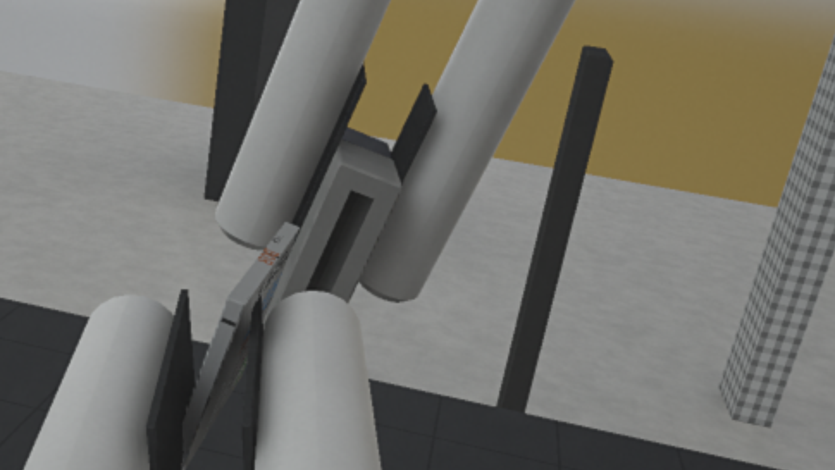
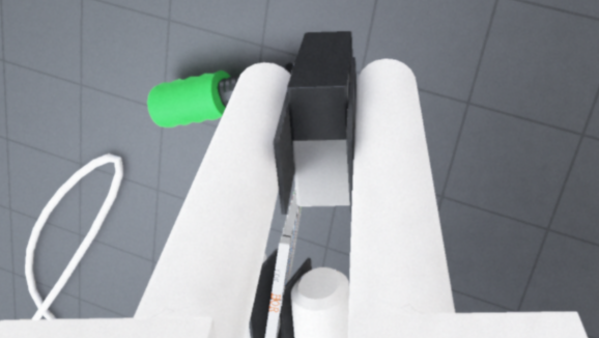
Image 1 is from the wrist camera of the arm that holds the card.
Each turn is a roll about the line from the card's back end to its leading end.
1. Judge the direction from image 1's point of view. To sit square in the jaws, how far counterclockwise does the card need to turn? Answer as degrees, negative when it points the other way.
22.0

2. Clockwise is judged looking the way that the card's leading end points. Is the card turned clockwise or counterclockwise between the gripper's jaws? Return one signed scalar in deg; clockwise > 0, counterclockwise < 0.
22.0
